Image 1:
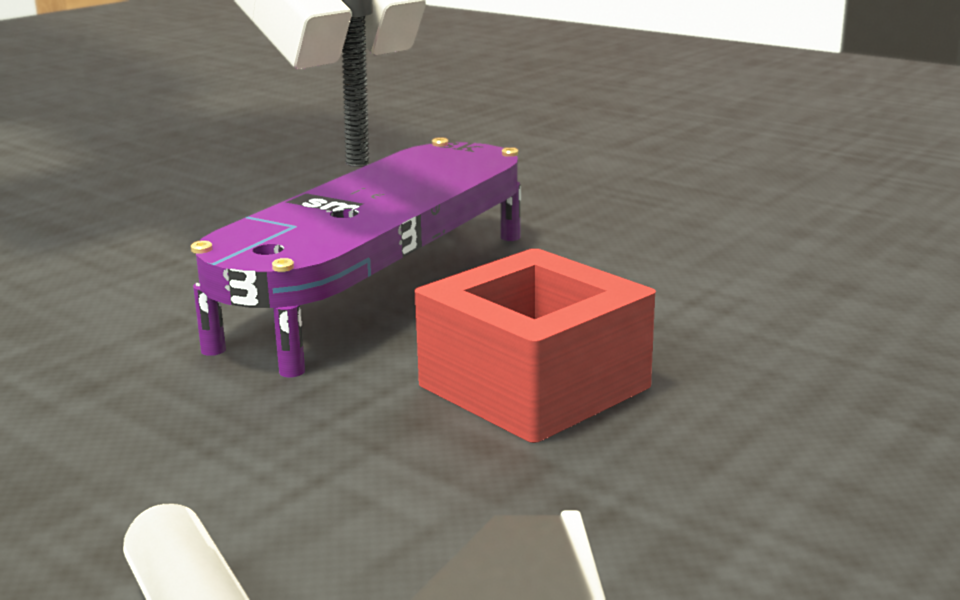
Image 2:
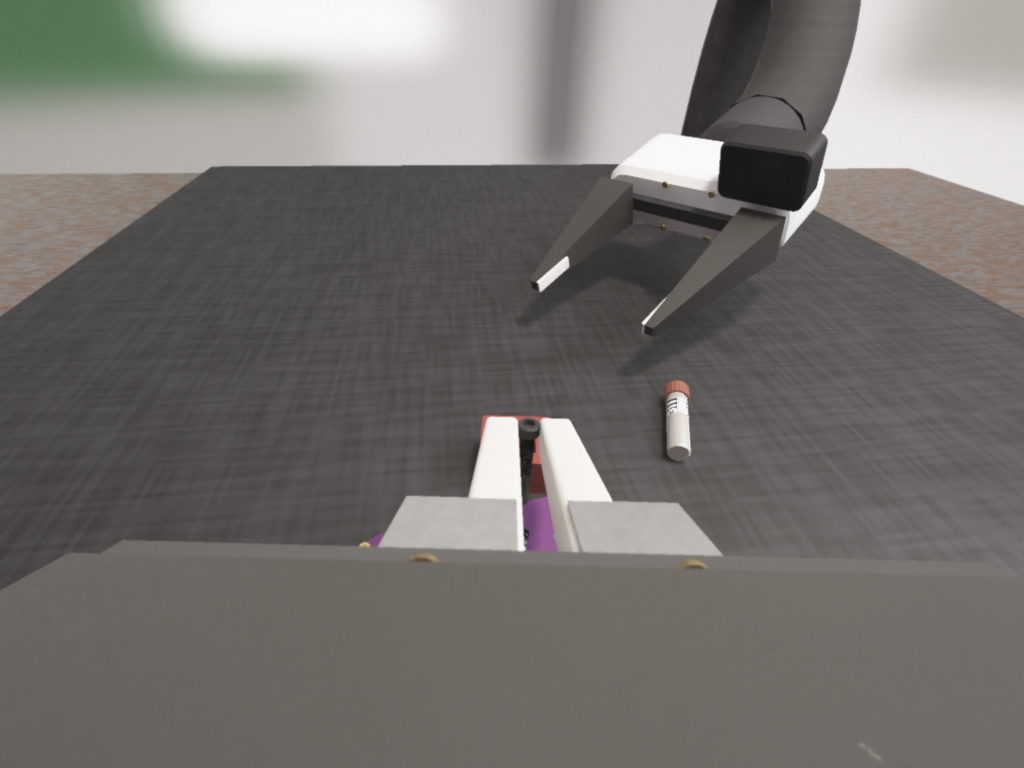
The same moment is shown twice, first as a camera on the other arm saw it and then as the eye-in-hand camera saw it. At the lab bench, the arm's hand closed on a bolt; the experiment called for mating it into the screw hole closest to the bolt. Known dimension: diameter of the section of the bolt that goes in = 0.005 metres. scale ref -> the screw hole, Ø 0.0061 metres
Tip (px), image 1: [357, 163]
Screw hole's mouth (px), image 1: [344, 213]
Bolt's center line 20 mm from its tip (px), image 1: [354, 67]
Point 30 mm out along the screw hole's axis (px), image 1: [335, 72]
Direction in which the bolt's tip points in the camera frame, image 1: [-0.02, 0.88, 0.47]
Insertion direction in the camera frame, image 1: [0.02, 0.92, 0.39]
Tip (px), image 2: [521, 500]
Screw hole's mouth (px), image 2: [521, 534]
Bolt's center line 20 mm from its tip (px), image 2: [525, 458]
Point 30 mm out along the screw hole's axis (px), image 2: [524, 478]
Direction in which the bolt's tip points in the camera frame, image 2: [-0.06, 0.85, 0.52]
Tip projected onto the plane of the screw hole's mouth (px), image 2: [520, 521]
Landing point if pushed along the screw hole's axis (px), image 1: [360, 219]
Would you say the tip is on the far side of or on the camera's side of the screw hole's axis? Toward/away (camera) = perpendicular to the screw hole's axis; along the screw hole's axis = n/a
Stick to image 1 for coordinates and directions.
Camera's side
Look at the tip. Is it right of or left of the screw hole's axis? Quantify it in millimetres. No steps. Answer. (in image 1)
Right, 3.4 mm
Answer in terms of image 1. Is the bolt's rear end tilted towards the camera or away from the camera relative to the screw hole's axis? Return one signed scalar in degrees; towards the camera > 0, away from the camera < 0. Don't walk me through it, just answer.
5
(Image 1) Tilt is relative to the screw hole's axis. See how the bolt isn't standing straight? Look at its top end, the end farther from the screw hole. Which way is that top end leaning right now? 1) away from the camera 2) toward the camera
2
